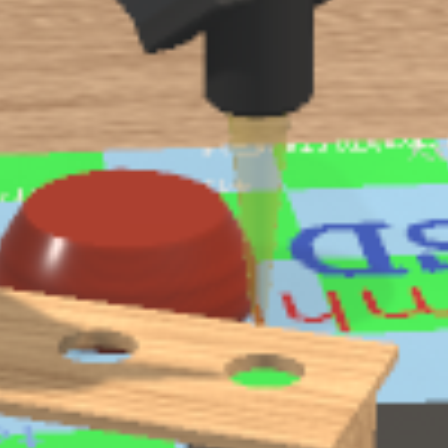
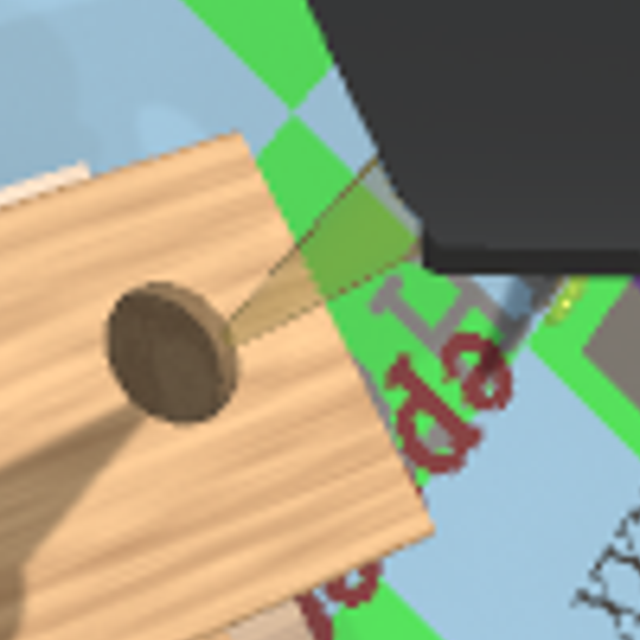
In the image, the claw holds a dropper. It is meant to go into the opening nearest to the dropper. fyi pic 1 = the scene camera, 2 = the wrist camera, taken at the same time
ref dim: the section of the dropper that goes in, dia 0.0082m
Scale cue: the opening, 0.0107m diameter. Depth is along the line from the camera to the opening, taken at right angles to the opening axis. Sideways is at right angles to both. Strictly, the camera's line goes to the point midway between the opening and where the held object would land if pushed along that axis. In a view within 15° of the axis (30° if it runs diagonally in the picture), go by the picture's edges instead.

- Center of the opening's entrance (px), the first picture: [264, 370]
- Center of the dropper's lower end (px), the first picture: [259, 323]
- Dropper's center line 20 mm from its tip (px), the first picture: [258, 179]
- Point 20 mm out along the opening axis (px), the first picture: [266, 229]
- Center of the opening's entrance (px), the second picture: [172, 352]
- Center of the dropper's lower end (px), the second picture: [230, 337]
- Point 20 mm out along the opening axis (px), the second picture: [319, 247]
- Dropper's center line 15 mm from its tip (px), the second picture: [338, 253]
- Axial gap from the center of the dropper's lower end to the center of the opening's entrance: 7 mm
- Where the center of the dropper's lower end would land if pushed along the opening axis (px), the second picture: [178, 374]
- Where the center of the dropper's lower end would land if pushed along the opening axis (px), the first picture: [258, 375]
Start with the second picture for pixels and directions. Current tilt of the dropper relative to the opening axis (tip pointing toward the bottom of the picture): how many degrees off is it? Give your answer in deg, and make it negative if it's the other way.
2
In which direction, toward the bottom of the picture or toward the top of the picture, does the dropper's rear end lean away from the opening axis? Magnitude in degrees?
2° up
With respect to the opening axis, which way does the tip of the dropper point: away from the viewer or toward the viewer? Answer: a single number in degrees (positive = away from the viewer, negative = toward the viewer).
1
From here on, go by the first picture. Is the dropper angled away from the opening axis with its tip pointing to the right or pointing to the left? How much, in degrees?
1° right
